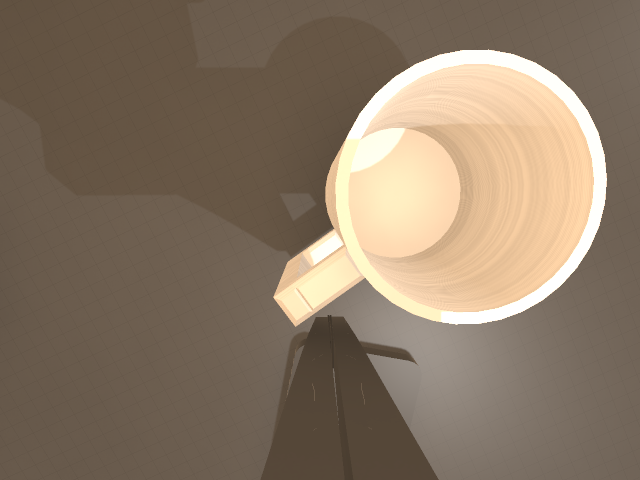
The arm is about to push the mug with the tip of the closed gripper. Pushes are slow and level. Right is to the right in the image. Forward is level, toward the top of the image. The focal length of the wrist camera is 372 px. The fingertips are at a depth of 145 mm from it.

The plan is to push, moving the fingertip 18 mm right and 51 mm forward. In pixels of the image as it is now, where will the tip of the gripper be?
[377, 196]

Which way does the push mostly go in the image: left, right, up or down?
up

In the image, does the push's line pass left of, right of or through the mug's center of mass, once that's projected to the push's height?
Left of it

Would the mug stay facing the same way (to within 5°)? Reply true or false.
false

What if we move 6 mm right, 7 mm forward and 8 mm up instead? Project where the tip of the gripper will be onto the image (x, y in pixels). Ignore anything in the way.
[346, 315]
